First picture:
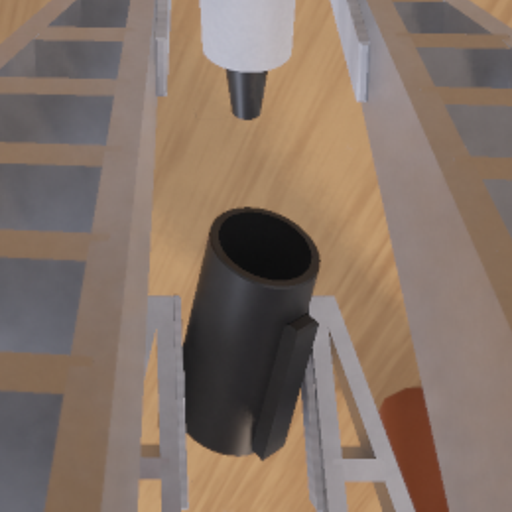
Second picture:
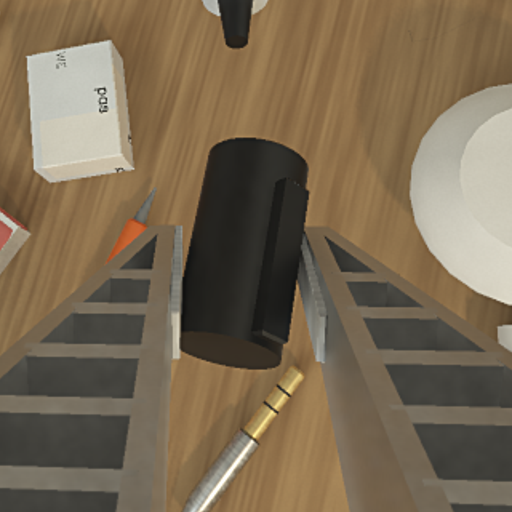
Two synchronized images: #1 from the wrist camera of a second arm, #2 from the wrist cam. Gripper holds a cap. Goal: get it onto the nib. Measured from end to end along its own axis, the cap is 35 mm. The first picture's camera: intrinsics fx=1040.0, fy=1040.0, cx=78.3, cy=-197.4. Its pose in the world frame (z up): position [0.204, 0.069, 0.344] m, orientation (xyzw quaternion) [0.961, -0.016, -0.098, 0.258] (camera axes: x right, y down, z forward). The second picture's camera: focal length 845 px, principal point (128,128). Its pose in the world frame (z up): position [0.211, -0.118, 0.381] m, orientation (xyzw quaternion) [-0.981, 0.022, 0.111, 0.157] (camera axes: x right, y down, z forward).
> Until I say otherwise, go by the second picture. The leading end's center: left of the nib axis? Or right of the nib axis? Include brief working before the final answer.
Leading end at (258,162), nib at (236,42)
Gap along the axis ≈ 25.6 mm
Pushed straight on, it lands at (253,45)
Its miss has a component of 16.5 px right
Scale that way ≈ 5.21 px/mm
Offset = 16.5 / 5.21 = 3.2 mm
=> right

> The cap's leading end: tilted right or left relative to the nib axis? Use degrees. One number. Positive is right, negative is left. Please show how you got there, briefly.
Leading end at (258,162)
30 mm back along its center line: (229,323)
If it were straight, that would be at (265,326)
The difference has a component of 35.5 px left
At about 6.24 px/mm, that's 35.5 / 6.24 = 5.7 mm
Its back end leans asin(5.7 / 30) = 11° that way, so its leading end points right
=> 11

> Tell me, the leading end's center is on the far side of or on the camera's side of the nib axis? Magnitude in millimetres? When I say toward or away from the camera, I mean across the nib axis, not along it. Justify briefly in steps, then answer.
The second picture: leading end at (258,162), nib at (236,42)
The first picture: leading end at (264,244), nib at (246,111)
Let g be the gap along the axis, d the offset away from the second picture's camera, and s the offset to the right in the second picture
s ≈ 3.2 mm
In the second picture it looks 21.5 mm out along the axis: 0.81 g + 0.59 d - 0.01 s = 21.5
In the first picture it looks 20.3 mm out along the axis: 0.83 g - 0.56 d - 0.03 s = 20.3
Solving: g = 25.5 mm, d = 1.4 mm
=> far side, 1.4 mm

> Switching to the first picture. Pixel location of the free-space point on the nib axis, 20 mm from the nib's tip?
(245,221)

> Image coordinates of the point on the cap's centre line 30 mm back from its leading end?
(228,387)

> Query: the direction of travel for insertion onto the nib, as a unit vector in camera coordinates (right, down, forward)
[-0.04, -0.95, -0.30]

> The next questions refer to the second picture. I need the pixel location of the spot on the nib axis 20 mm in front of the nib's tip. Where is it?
(239,131)

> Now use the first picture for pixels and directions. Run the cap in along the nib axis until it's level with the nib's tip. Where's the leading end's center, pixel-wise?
(266,106)

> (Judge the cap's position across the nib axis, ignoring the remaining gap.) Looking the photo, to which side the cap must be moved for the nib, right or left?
Left

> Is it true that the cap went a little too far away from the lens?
Yes

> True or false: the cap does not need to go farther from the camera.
True
